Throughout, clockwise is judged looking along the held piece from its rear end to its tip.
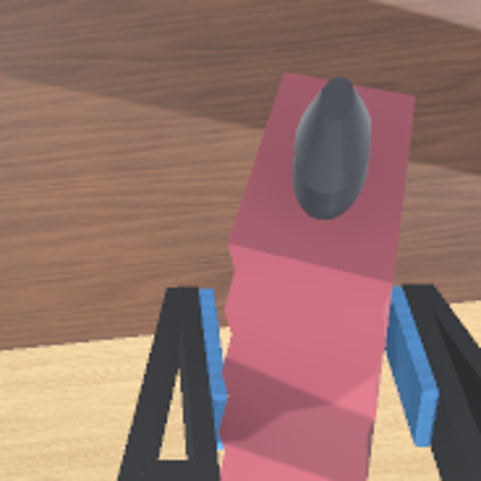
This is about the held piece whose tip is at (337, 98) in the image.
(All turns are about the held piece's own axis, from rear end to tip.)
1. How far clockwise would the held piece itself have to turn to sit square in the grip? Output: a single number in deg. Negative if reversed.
20
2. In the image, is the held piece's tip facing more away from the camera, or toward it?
toward
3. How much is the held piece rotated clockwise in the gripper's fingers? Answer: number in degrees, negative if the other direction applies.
-20
